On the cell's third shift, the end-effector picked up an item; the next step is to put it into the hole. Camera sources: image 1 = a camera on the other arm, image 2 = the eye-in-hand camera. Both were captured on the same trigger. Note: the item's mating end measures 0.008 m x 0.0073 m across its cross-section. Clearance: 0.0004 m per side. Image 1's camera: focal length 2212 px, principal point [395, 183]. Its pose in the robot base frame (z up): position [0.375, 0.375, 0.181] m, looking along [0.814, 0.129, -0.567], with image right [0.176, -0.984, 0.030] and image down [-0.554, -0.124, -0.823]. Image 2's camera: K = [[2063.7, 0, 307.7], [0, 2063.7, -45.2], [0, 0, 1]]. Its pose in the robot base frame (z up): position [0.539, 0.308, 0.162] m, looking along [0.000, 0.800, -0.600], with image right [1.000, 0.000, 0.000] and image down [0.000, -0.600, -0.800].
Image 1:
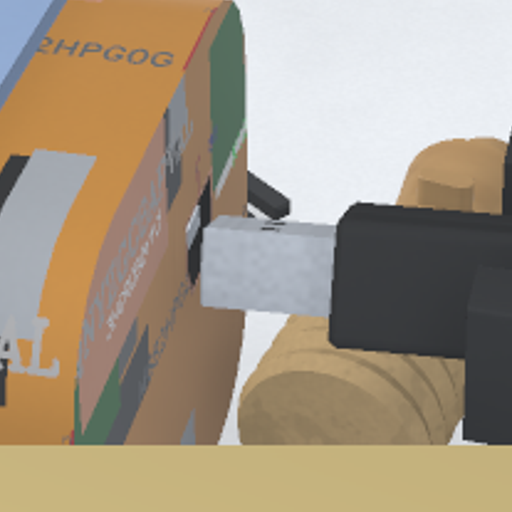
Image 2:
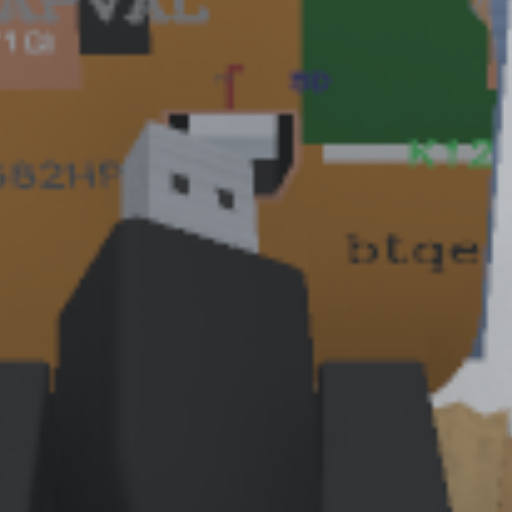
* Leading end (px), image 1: [207, 260]
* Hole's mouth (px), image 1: [199, 235]
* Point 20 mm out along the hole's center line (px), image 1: [414, 263]
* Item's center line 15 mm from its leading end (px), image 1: [372, 275]
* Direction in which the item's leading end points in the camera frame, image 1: [-0.99, -0.09, 0.07]
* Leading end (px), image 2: [178, 170]
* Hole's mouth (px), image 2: [231, 156]
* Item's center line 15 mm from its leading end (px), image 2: [182, 327]
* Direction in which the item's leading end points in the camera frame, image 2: [-0.07, -0.60, 0.80]
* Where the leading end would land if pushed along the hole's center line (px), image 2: [179, 154]
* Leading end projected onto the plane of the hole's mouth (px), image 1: [189, 258]
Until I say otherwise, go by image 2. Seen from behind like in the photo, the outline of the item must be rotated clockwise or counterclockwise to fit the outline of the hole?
counterclockwise
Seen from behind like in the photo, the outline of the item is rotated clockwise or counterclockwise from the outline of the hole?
clockwise
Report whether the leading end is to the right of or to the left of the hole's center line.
Left
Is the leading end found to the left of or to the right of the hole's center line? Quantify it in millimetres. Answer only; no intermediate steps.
3.8 mm left
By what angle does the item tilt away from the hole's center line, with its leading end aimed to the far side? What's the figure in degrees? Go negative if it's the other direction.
0
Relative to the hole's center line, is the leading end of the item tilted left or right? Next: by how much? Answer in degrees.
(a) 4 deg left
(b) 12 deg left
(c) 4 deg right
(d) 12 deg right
a
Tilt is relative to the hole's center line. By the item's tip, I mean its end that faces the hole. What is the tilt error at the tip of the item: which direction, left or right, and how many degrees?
Left, 4°
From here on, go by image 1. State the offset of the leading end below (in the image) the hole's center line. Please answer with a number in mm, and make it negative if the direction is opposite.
2.2
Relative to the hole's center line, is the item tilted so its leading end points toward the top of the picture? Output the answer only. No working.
No
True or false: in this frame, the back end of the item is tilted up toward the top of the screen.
True
